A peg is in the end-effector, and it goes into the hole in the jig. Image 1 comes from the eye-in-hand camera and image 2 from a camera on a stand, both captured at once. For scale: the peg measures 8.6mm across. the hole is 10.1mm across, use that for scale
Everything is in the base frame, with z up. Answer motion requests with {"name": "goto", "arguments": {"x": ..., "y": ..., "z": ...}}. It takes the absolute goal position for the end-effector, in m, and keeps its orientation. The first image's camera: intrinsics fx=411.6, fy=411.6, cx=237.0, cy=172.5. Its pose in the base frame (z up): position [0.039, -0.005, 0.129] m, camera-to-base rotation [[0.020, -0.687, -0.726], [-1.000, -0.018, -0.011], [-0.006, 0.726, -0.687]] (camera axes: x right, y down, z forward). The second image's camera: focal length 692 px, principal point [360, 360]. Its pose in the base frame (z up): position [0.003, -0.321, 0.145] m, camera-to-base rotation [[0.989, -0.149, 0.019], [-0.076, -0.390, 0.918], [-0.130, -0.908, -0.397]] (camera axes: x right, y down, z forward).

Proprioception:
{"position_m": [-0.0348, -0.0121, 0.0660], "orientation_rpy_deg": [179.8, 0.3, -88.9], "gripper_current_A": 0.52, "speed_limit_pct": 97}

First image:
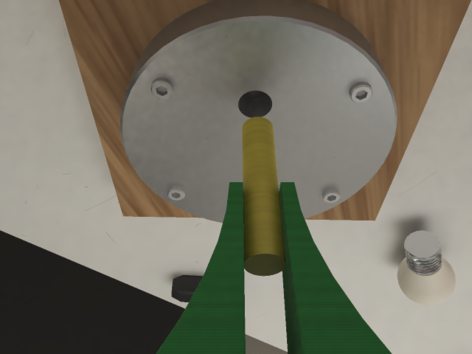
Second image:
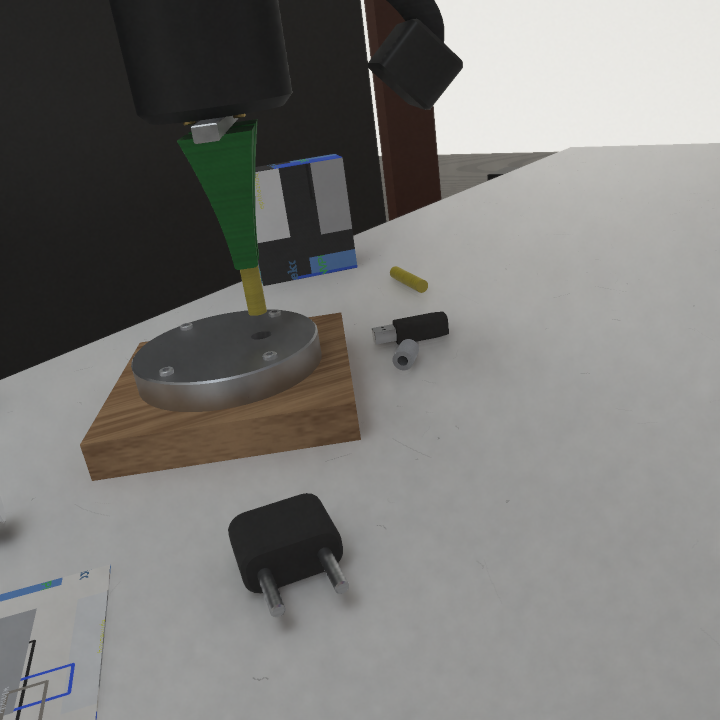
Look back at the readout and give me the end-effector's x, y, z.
[-0.0348, -0.0121, 0.0660]
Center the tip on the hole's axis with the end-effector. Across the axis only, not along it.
{"name": "goto", "arguments": {"x": -0.0354, "y": -0.0118, "z": 0.0660}}
